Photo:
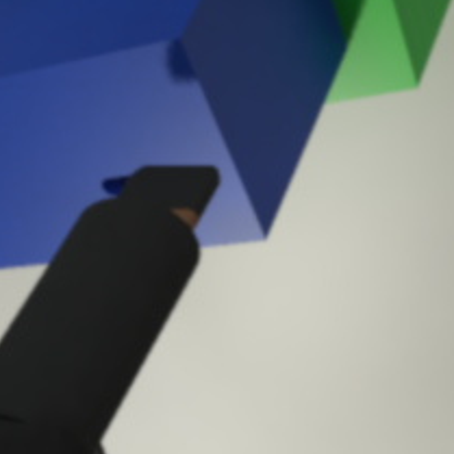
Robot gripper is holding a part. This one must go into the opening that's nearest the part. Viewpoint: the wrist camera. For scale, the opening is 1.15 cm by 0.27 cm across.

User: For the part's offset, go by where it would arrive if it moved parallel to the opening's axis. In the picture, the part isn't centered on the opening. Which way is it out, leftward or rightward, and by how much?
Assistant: Rightward, 3.3 mm

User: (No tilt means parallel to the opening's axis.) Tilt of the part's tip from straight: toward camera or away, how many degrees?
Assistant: Away, 3°

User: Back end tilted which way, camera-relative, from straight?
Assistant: Toward the camera.

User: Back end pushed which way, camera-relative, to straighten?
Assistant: Away from the camera.

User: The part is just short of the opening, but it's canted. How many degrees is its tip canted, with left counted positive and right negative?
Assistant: -4°

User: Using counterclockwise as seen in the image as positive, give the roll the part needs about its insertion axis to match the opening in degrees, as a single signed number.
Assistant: 8

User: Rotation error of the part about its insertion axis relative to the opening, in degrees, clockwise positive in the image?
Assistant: +8

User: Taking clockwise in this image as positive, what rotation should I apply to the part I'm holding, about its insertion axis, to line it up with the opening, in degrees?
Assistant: -8°

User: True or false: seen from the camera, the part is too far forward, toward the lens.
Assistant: True
